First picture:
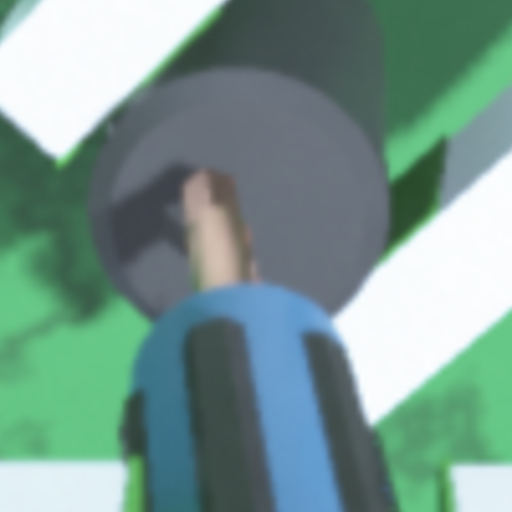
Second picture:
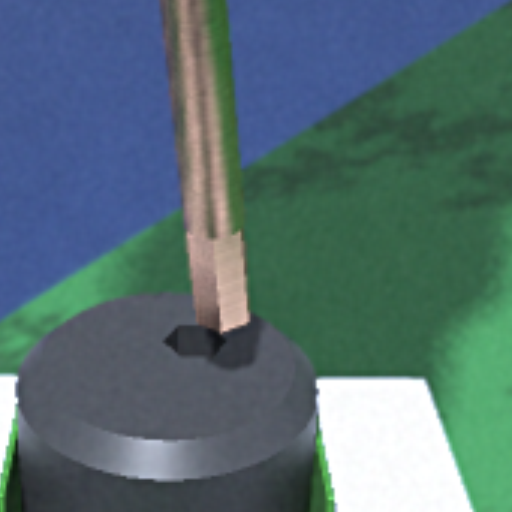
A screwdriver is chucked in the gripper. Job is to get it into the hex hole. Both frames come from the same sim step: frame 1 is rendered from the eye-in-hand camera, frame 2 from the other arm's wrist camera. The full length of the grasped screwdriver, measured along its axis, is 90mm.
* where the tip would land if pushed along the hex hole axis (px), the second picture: (221, 376)

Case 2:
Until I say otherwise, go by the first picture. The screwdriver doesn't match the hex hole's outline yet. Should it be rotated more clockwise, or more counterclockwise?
It should be rotated more clockwise.
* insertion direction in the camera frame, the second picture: [-0.01, 0.88, 0.47]
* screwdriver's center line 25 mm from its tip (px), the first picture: (229, 309)
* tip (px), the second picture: (223, 316)
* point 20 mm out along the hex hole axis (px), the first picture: (174, 311)

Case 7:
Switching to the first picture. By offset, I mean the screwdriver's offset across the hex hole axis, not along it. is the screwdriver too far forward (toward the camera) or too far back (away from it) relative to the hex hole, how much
too far forward, 6.0 mm

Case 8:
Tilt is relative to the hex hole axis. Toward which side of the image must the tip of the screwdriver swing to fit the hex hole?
Right

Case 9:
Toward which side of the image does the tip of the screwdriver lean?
Left

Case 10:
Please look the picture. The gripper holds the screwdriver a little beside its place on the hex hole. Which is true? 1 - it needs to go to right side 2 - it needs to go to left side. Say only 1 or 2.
2

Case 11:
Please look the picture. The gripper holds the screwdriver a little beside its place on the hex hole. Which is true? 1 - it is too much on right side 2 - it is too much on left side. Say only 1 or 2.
1
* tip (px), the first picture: (210, 193)
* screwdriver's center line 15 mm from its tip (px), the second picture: (209, 171)
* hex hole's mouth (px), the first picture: (191, 227)
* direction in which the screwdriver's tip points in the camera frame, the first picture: [-0.08, -0.38, 0.92]
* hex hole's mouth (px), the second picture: (195, 340)
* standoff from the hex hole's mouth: 6.4 mm
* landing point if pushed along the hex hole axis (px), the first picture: (215, 169)

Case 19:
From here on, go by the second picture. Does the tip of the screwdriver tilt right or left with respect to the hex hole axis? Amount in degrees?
6° right

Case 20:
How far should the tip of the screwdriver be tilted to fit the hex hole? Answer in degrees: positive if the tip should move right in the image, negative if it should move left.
-6°
